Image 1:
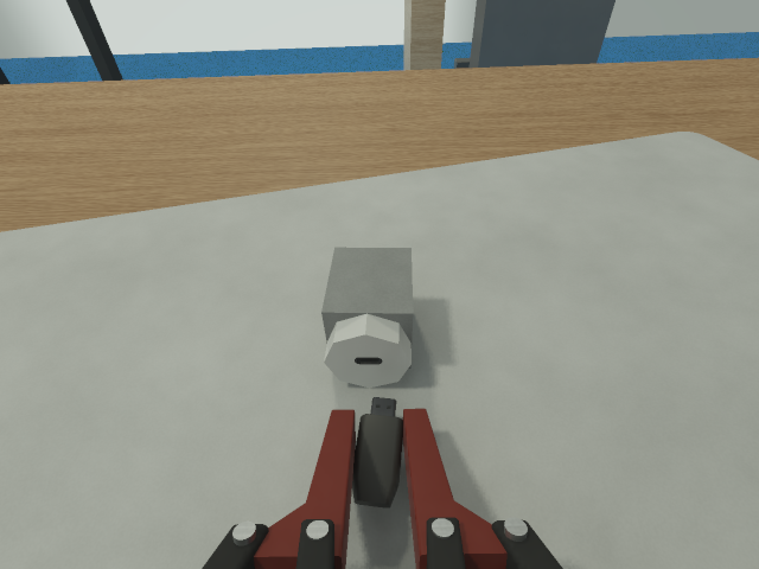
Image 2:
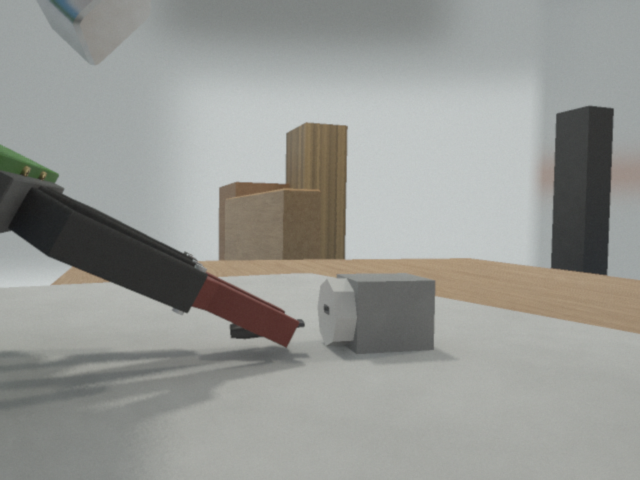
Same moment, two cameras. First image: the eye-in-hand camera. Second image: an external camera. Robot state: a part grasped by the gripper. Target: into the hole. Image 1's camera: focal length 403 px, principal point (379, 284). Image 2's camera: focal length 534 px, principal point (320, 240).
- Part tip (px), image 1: (384, 399)
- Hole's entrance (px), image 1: (368, 360)
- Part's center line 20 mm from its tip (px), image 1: (377, 459)
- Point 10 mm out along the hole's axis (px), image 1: (366, 384)
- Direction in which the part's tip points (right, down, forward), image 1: [0.12, -0.74, 0.66]
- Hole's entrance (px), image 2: (326, 309)
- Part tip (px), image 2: (303, 322)
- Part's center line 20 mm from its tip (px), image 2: (258, 328)
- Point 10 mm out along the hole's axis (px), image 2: (305, 310)
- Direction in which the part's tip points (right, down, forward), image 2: [0.98, -0.08, 0.19]
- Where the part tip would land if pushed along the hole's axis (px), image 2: (330, 321)
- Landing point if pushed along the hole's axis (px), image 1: (385, 368)

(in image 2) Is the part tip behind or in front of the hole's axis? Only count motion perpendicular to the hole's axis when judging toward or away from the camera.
In front

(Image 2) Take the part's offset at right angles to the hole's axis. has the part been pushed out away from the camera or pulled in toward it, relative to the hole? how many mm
pulled in toward the camera, 5.1 mm

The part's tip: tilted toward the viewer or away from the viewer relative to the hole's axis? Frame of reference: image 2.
Toward

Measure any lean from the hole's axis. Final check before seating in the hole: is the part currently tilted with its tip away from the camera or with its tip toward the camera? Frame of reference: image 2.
It is tilted with its tip 5° toward the camera.

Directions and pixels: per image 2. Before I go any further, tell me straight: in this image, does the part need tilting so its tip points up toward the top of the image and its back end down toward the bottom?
No

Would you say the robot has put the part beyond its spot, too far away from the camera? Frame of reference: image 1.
Yes

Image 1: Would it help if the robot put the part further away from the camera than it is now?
No
